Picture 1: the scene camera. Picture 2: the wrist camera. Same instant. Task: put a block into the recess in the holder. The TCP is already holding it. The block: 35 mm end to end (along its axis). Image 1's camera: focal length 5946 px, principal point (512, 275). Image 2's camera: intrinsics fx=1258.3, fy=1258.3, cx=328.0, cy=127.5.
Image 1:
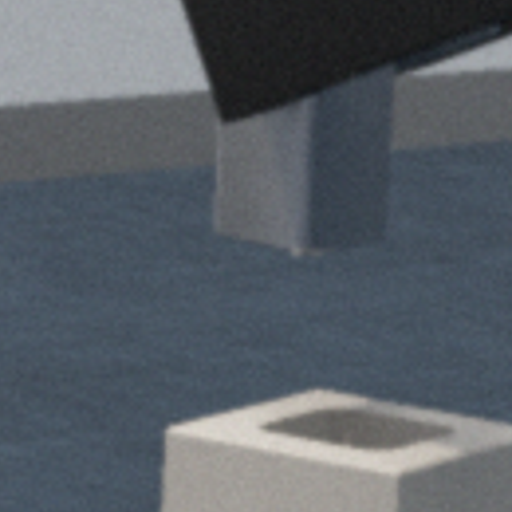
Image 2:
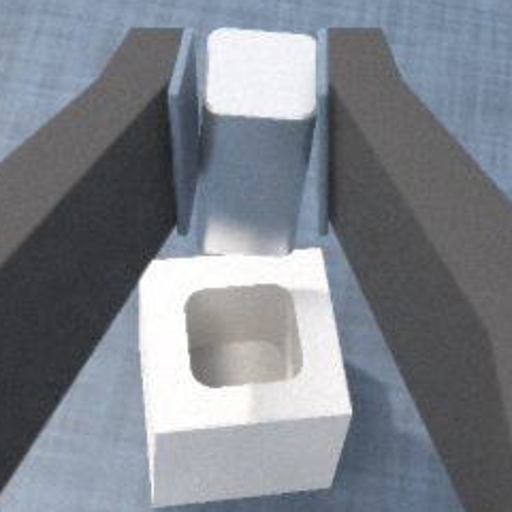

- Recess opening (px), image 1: (357, 429)
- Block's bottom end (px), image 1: (299, 239)
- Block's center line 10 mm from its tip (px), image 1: (303, 156)
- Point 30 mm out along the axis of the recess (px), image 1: (371, 177)
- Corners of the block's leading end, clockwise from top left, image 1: (210, 236), (296, 224), (388, 243), (302, 255)
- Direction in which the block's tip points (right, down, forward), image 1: [-0.05, 0.98, 0.18]
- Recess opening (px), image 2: (243, 334)
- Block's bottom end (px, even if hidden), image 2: (246, 215)
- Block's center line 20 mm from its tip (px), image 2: (254, 138)
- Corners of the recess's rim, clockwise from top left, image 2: (181, 290), (290, 281), (306, 379), (192, 390)
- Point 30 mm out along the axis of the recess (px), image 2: (255, 235)
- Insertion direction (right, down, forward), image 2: [-0.12, 0.62, 0.78]
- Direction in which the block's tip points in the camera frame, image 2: [-0.11, 0.62, 0.77]
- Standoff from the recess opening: 0.0212 m
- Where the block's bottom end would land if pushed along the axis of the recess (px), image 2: (238, 284)
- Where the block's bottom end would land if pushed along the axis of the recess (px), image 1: (290, 416)
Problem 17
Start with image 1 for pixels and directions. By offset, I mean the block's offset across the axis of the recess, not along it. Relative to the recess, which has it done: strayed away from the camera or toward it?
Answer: away
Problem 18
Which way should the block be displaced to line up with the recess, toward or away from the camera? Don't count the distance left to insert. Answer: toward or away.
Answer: toward
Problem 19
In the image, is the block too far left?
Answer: Yes
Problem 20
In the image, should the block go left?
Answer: No
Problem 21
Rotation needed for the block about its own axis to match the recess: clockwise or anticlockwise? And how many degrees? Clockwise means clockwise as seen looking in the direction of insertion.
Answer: 10° anticlockwise
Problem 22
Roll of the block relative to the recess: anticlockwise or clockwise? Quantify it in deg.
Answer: 10° clockwise
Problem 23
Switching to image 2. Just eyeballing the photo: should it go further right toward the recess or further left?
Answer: It should go further right.
